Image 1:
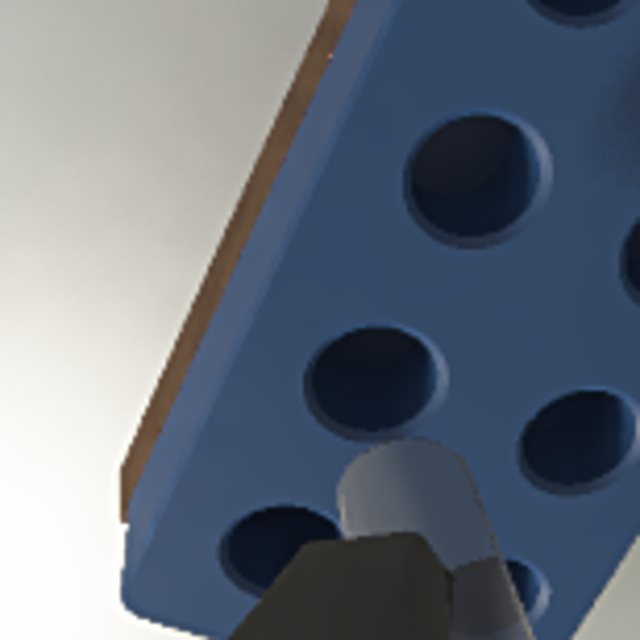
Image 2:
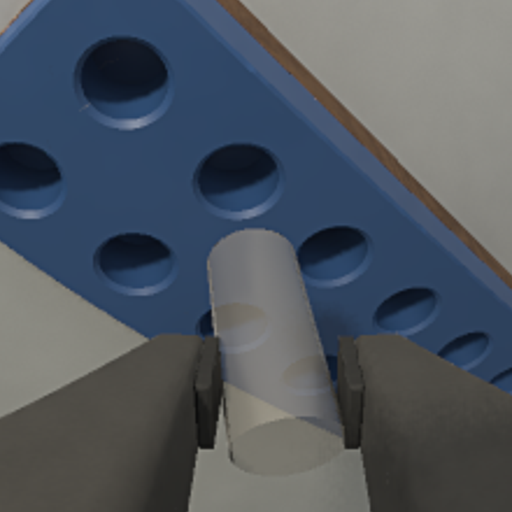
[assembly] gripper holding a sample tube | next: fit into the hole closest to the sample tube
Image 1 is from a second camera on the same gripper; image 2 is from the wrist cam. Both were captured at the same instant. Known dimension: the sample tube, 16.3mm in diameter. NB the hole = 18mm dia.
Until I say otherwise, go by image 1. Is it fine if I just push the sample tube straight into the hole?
Yes. It's lined up and straight, so slide it straight in.
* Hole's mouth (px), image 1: (376,384)
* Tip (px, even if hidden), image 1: (405,487)
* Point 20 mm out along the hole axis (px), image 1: (396,461)
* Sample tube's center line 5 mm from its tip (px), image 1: (411,511)
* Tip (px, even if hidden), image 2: (251,259)
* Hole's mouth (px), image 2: (239,182)
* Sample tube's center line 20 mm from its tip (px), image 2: (266,338)
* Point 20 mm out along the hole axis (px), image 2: (250,240)
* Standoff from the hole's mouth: 2.5 cm
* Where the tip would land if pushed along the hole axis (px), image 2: (237,183)
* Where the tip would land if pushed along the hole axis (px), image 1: (378,387)
